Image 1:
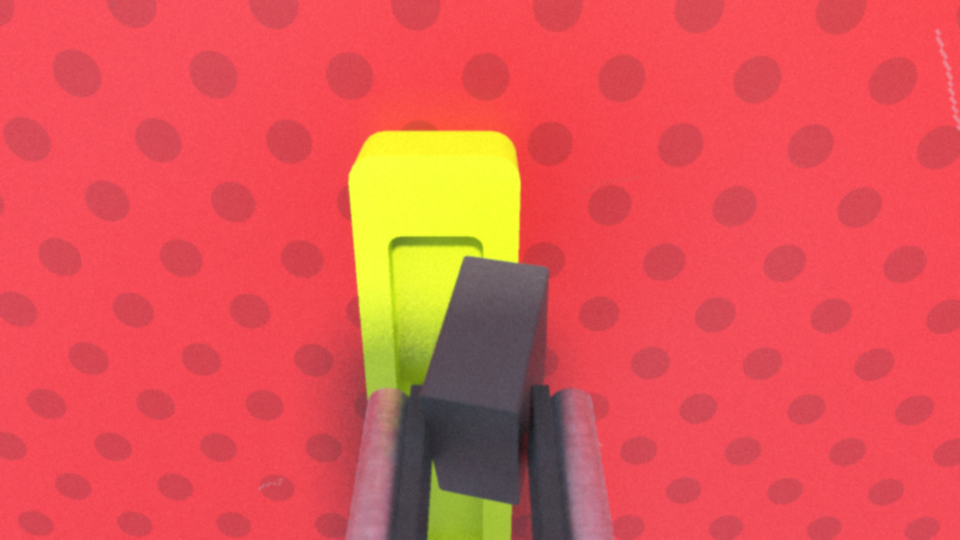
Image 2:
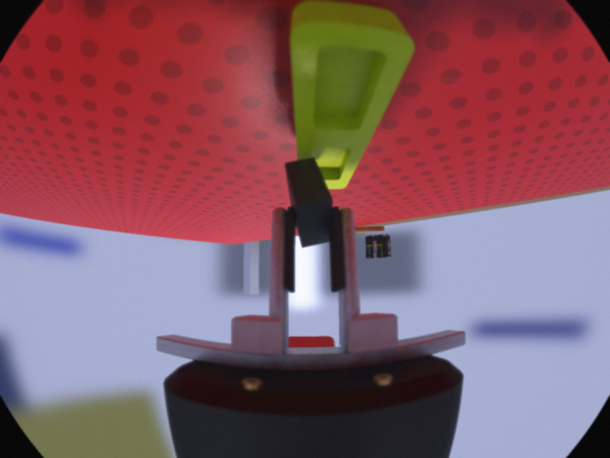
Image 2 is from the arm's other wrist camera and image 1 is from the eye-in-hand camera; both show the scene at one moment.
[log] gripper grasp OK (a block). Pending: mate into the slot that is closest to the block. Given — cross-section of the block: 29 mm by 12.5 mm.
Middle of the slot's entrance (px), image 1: (437, 322)
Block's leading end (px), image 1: (507, 320)
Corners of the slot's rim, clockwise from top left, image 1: (386, 236), (483, 236), (483, 399), (397, 399)
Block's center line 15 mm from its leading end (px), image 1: (486, 404)
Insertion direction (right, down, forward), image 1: [0.00, -0.45, 0.89]
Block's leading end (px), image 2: (301, 185)
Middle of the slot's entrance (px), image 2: (327, 166)
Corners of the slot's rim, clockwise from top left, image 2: (311, 147), (352, 148), (339, 180), (309, 179)
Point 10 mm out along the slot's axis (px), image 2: (328, 187)
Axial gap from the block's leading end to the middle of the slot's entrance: 7.2 mm
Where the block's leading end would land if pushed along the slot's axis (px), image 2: (301, 170)
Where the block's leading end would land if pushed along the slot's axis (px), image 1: (506, 298)
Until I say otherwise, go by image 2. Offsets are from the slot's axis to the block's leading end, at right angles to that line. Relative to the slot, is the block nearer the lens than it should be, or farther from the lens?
Farther
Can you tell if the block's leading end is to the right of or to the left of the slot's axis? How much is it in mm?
11.6 mm left
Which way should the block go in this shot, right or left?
It should go right.
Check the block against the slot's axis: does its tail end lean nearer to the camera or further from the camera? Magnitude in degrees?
24° nearer
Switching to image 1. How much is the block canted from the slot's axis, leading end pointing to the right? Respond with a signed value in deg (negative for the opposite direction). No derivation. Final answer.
12
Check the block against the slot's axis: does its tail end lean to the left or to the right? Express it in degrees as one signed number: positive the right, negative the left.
-12
